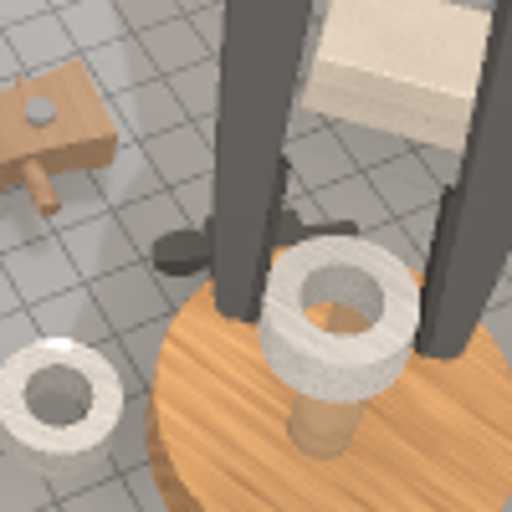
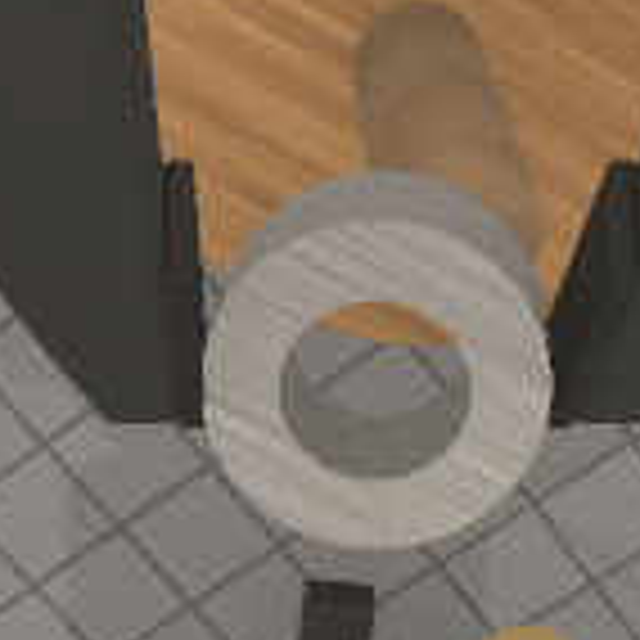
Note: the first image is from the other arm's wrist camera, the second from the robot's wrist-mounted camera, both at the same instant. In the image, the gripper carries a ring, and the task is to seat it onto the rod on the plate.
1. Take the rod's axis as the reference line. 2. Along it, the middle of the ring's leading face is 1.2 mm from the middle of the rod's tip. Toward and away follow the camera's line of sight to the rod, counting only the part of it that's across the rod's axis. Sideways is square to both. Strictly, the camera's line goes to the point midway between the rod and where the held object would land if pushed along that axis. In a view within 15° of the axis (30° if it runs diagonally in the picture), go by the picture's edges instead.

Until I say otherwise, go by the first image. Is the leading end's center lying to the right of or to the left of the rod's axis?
Left
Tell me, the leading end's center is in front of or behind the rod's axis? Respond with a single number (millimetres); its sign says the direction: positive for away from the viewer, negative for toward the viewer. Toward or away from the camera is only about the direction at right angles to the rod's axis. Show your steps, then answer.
The first image: leading end at x=333, y=337, rod at x=370, y=309
The second image: leading end at x=379, y=333, rod at x=461, y=232
Let g be the gap along the axis, d the offset away from the first image's camera, and s the offset to the right in the first image
s ≈ -3.9 mm
In the first image it looks -6.6 mm out along the axis: 0.55 g + 0.84 d + 0.01 s = -6.6
In the second image it looks 5.4 mm out along the axis: 0.35 g - 0.8 d + 0.5 s = 5.4
Solving: g = 1.3 mm, d = -8.6 mm
=> -8.6
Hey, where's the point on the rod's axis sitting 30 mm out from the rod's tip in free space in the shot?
x=412, y=211
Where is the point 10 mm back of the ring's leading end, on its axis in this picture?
x=340, y=304
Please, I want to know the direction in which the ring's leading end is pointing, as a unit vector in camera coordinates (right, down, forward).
[0.03, 0.60, 0.80]
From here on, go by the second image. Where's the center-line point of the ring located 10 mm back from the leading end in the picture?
x=375, y=384
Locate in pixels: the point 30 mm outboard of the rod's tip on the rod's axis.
x=505, y=400
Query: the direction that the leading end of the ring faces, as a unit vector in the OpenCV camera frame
[0.09, -0.55, 0.83]
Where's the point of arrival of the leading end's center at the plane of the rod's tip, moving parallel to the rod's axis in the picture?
x=379, y=326
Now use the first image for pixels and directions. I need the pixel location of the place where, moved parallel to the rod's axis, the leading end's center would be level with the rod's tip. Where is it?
x=332, y=340
